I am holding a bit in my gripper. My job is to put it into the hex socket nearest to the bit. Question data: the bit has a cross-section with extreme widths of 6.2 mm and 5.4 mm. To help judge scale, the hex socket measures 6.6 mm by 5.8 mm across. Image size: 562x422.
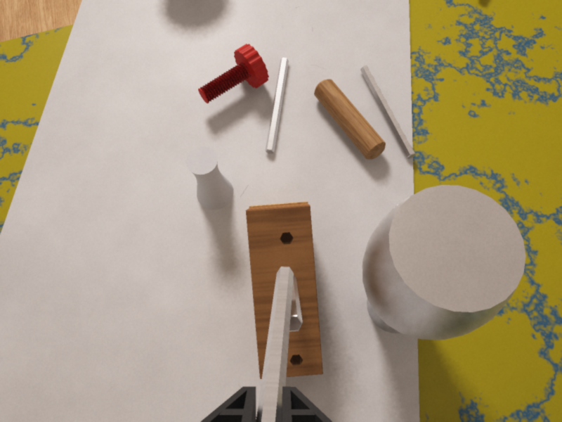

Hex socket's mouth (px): (286, 238)
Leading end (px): (285, 272)
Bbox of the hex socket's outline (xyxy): [280, 232, 293, 244]
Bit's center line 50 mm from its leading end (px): (274, 369)
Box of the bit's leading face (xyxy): [277, 266, 293, 279]
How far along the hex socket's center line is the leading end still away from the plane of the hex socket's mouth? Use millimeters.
Can't tell exactly when looking along the axis: about 37 to 60 mm. A side view would help.
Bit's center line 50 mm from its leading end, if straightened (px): (286, 310)
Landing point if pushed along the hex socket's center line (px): (284, 251)
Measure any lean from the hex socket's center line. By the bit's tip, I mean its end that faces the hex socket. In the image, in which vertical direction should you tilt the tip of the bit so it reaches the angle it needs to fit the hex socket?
Down
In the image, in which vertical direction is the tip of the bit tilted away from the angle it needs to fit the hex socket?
Up
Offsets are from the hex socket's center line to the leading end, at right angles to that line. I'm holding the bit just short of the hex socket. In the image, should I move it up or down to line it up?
up
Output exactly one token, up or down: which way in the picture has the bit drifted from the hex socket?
down
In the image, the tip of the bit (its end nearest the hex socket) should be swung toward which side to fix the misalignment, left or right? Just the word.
left
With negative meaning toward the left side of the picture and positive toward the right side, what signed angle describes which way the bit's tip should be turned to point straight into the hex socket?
-3°
